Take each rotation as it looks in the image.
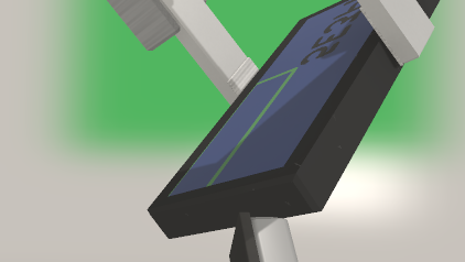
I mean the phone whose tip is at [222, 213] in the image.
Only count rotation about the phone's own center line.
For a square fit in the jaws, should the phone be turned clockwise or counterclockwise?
Counterclockwise
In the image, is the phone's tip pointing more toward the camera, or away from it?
Toward
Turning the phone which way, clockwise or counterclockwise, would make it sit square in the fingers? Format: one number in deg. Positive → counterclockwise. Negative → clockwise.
+5
